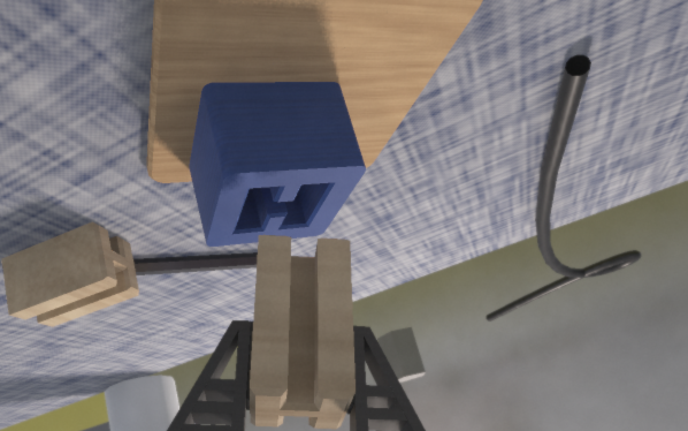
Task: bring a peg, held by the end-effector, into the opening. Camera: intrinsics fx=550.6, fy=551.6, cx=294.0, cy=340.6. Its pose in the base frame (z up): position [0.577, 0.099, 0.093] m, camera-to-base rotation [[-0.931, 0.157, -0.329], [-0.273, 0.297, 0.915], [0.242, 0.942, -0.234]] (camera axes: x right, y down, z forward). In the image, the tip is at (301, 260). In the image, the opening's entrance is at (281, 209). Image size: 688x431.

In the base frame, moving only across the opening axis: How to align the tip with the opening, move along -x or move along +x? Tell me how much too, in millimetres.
-x, 0.7 mm
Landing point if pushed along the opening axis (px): (284, 198)

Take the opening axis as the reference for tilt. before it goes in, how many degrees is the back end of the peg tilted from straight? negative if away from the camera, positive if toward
+15°

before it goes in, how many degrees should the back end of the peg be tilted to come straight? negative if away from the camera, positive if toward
-15°

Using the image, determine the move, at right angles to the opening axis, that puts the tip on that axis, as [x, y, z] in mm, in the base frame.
[-0.7, 5.6, 0.0]

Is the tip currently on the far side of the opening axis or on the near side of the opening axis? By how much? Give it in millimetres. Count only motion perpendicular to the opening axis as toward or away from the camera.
Near side, 5.4 mm

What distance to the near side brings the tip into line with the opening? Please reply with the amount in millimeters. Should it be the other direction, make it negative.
-5.4
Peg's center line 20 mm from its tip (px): (300, 334)
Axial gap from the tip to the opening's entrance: 16.9 mm
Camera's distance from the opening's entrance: 14.5 cm

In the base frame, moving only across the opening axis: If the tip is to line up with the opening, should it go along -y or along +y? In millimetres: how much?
+y, 5.6 mm

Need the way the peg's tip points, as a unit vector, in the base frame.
[-0.31, 0.15, -0.94]

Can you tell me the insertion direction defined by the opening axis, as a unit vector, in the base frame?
[0.00, 0.00, -1.00]

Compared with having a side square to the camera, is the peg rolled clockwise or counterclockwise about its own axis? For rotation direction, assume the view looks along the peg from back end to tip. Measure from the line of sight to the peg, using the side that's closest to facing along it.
Clockwise

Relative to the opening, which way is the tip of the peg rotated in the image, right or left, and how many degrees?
Right, 13 degrees

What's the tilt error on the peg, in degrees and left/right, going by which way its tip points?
13° right

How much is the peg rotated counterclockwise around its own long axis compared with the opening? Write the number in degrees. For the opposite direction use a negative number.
11
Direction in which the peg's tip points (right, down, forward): [0.02, -0.89, 0.46]
